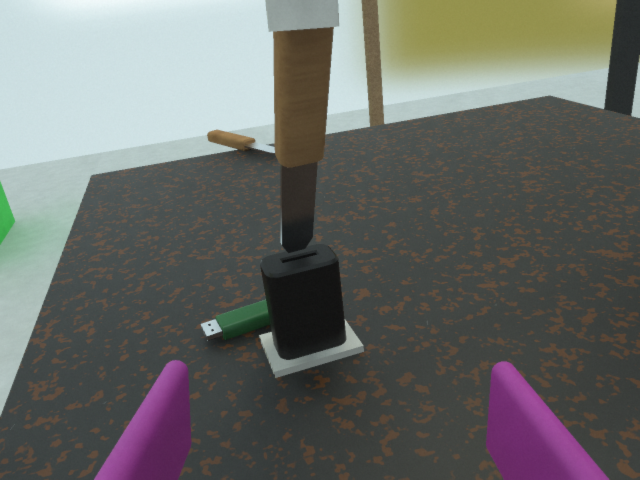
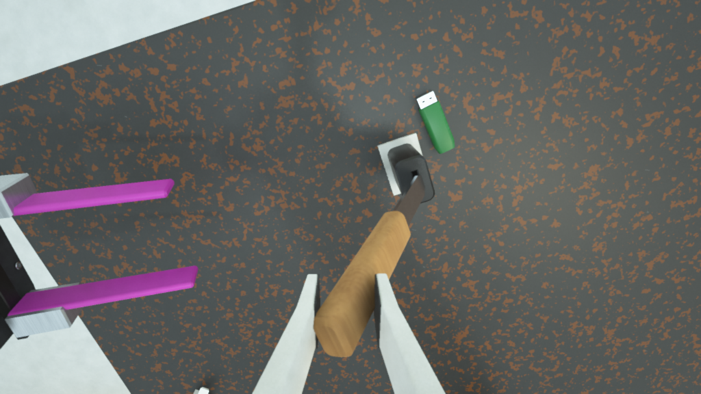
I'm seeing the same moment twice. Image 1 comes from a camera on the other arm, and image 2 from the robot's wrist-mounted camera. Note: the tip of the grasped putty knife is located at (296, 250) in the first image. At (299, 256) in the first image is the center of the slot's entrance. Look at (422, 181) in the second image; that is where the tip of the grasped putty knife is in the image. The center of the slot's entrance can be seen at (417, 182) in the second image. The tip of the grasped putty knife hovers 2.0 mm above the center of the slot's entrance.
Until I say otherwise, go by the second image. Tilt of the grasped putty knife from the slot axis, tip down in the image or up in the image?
Up

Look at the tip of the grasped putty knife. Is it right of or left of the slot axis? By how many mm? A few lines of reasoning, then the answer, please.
Tip at (422, 181), slot at (417, 182)
Gap along the axis ≈ 2.0 mm
Pushed straight in, it lands at (421, 180)
Its miss has a component of 4.1 px right
Scale that way ≈ 1.36 px/mm
Offset = 4.1 / 1.36 = 3.0 mm
So: Right, 3.0 mm

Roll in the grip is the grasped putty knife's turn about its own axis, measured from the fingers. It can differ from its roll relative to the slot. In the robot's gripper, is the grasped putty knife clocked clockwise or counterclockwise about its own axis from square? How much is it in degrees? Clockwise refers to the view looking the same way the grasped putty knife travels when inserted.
Counterclockwise, 24 deg

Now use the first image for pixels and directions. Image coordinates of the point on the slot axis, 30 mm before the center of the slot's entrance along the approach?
(291, 199)

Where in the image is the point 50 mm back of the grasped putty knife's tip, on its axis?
(298, 177)

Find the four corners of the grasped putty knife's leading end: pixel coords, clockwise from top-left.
(287, 251), (304, 247), (305, 248), (288, 253)

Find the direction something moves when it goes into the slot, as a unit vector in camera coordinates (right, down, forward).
[0.10, 0.90, 0.43]

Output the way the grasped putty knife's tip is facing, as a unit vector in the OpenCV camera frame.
[-0.05, 0.64, 0.77]

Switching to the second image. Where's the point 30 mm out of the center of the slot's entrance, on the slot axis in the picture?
(426, 195)

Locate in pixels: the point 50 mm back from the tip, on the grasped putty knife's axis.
(403, 214)

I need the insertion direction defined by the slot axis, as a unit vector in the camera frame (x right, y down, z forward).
[0.00, -0.32, 0.95]

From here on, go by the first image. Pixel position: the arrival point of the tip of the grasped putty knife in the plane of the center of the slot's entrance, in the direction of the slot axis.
(296, 253)

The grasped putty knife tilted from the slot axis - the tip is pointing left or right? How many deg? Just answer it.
Left, 6 deg

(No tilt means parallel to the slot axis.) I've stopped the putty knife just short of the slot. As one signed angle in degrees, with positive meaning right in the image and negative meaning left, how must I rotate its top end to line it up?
-6°
